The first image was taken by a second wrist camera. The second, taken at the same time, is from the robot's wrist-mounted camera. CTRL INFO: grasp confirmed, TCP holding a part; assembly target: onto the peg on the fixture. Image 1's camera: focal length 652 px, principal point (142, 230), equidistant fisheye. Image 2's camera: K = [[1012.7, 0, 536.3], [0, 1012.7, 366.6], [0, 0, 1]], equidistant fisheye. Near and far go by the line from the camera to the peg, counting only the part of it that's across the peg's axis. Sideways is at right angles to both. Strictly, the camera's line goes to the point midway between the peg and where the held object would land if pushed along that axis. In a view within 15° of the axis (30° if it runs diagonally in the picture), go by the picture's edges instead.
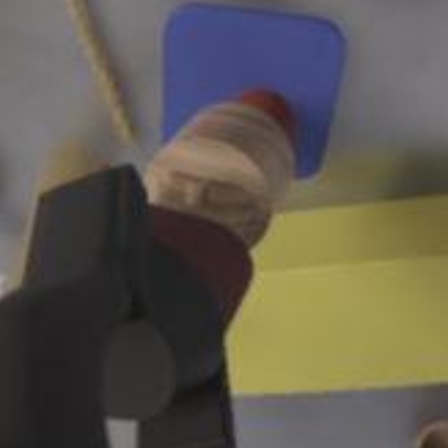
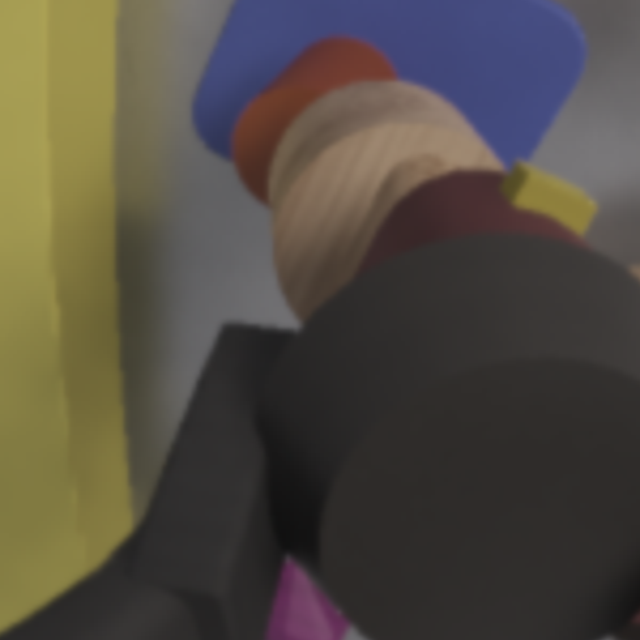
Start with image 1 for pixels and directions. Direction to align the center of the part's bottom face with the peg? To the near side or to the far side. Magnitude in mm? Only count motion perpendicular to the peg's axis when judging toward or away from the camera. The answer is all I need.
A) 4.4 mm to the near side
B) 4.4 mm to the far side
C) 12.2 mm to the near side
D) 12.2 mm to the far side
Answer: D
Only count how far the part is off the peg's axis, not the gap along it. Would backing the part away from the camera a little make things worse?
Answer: No
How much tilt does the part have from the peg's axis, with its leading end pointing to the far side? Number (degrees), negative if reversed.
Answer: +13
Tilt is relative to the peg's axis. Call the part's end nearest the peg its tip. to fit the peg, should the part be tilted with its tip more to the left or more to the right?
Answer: left
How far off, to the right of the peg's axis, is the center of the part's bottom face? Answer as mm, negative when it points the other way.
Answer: -5.0
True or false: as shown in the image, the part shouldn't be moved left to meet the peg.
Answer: True
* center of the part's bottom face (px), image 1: (236, 159)
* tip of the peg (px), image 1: (253, 178)
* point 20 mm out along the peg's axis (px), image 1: (247, 231)
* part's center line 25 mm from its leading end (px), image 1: (203, 204)
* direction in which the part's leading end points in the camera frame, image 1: [0.39, -0.48, 0.79]
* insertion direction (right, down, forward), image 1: [0.20, -0.70, 0.69]
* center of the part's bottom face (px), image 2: (378, 186)
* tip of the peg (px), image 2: (298, 153)
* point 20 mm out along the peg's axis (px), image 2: (257, 210)
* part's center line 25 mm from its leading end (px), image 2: (404, 253)
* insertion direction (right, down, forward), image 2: [0.04, -0.54, 0.84]
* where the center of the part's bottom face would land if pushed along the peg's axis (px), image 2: (388, 163)
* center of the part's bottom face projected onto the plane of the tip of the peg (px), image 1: (239, 139)
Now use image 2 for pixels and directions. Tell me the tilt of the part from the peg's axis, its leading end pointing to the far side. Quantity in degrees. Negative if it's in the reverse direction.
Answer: +13
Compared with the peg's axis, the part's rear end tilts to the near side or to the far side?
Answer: near side
